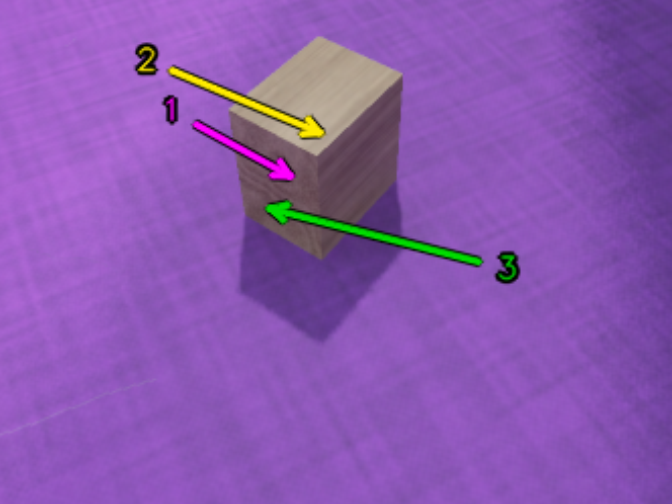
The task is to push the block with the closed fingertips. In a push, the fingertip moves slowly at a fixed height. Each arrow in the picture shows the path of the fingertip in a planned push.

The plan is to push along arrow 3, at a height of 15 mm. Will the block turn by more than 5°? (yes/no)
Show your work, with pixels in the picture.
The push goes from (478, 261) to (270, 208).
In the picture, it goes mostly left.
The center of mass is at (320, 147). Projected to the push's height, it's at (320, 158).
The push's line passes below the center of mass.
Pushing left, below the center of mass, turns it clockwise.
Answer: yes
